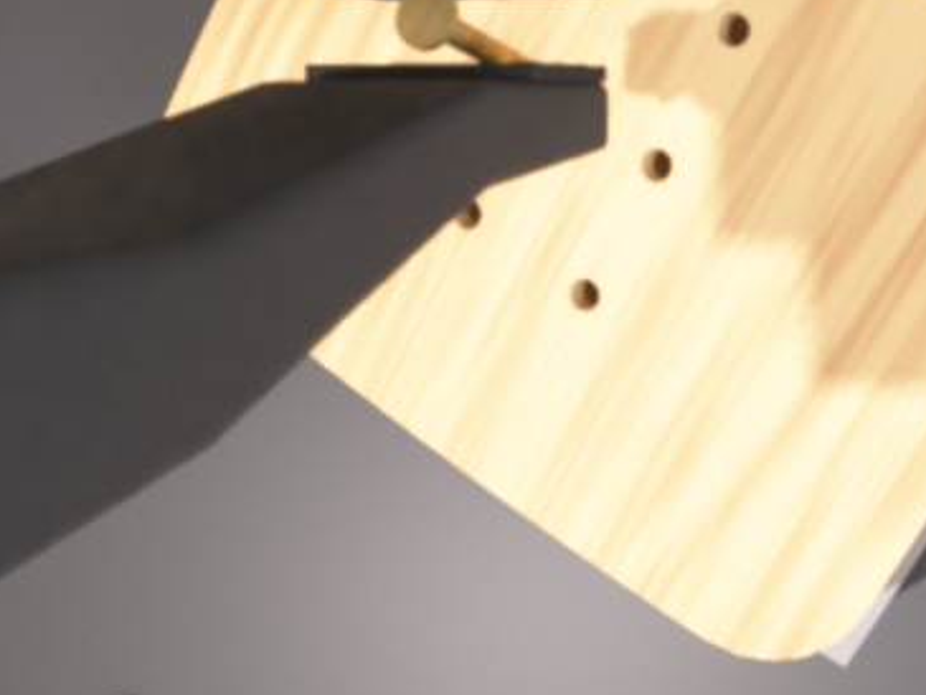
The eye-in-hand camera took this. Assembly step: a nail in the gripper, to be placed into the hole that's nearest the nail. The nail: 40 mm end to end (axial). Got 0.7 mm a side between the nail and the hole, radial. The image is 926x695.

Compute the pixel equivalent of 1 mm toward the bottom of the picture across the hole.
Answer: 9.2

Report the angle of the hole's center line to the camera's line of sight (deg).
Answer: 20

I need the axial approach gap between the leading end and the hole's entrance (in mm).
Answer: 9.4

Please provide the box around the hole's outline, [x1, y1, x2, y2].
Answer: [640, 148, 671, 182]

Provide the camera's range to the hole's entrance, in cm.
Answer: 15.5 cm

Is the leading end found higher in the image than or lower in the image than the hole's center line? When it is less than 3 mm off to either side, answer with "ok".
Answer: Higher

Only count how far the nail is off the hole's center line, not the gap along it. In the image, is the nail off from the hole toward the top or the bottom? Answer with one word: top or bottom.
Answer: top

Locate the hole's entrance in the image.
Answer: (655, 165)

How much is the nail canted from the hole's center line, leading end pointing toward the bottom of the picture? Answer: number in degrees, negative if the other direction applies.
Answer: 12

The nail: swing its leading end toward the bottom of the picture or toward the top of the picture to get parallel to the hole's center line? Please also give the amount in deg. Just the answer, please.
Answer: 12° up

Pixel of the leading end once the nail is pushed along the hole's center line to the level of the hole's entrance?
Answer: (641, 114)

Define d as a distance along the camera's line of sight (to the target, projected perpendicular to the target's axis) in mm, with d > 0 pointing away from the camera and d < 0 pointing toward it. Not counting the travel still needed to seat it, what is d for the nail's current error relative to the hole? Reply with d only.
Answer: 1.2

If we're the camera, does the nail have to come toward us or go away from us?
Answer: toward us

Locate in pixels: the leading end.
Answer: (609, 115)

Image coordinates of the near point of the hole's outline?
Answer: (671, 163)

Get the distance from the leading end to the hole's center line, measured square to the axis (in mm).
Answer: 5.8
